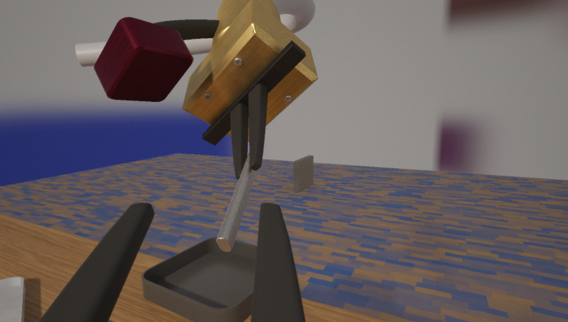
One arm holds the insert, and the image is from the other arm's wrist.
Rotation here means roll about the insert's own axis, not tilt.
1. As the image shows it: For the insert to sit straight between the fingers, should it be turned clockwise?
no
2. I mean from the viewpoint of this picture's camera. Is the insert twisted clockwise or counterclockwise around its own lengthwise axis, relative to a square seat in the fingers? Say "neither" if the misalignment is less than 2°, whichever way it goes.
clockwise
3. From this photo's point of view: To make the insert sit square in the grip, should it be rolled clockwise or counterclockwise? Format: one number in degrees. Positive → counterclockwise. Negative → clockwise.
32
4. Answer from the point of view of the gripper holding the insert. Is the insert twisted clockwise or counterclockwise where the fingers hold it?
counterclockwise
